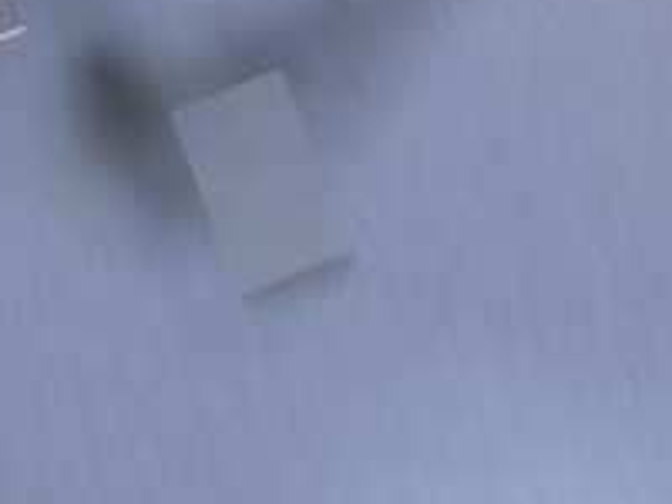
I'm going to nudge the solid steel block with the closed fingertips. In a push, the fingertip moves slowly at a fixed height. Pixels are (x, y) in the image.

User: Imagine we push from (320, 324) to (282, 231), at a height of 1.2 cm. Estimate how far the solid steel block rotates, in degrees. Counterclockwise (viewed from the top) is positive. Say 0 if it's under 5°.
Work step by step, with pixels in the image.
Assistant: In the image, it goes mostly up.
The center of mass is at (264, 187).
The push's line passes through the center of mass.
Pushing up, through the center of mass, slides it with almost no turn.
Answer: 0
